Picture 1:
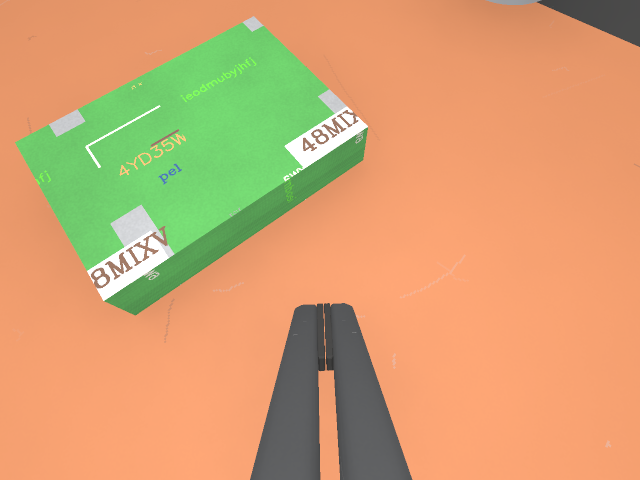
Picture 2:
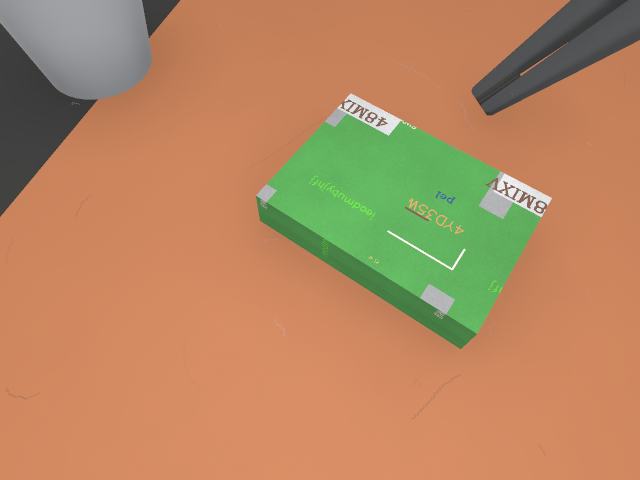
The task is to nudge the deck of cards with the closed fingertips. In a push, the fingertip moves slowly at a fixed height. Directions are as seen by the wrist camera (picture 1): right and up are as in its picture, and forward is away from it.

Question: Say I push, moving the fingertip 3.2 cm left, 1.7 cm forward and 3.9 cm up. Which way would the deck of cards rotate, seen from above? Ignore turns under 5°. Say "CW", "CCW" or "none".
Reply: none

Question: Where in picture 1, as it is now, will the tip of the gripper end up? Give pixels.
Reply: (228, 184)

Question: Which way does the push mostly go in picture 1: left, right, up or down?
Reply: up

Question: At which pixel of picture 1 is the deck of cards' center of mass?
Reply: (200, 151)

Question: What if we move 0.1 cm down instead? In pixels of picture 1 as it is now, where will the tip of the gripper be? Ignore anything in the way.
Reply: (323, 313)
